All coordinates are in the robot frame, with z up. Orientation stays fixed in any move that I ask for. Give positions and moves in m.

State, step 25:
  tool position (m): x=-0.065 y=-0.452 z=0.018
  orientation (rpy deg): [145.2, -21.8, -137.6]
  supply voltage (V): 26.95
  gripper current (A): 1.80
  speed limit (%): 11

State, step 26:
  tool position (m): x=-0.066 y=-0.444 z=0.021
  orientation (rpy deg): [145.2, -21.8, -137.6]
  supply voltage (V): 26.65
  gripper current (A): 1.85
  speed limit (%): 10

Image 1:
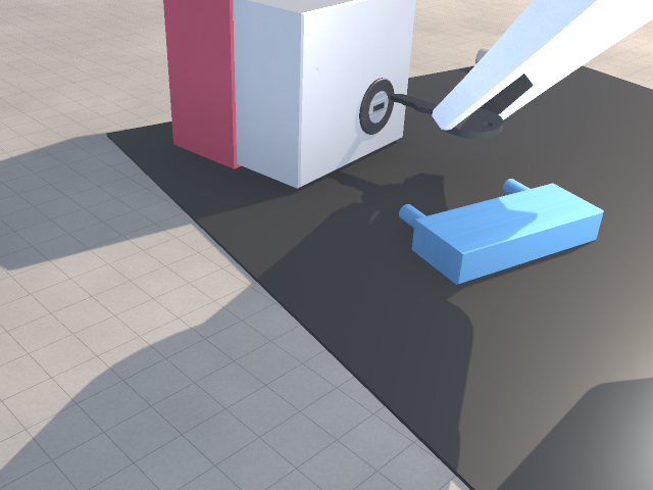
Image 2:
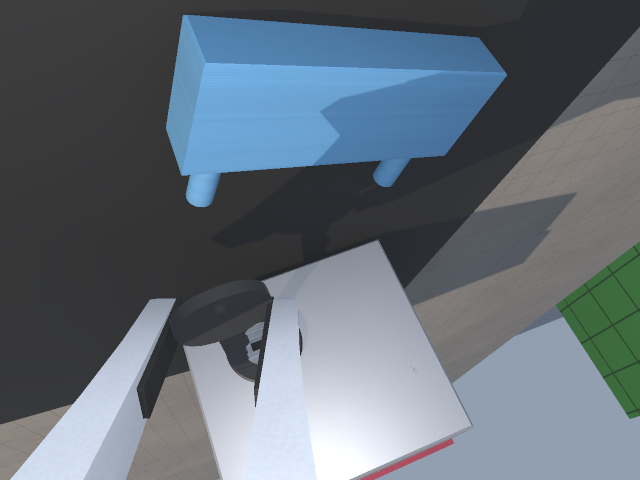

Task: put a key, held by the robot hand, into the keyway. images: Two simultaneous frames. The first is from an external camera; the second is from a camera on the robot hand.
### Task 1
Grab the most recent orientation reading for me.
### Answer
[145.2, -21.8, -137.6]
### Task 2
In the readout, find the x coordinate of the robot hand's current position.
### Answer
-0.066 m
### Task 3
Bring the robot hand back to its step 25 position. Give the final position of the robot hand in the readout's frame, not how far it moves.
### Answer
x=-0.065 y=-0.452 z=0.018
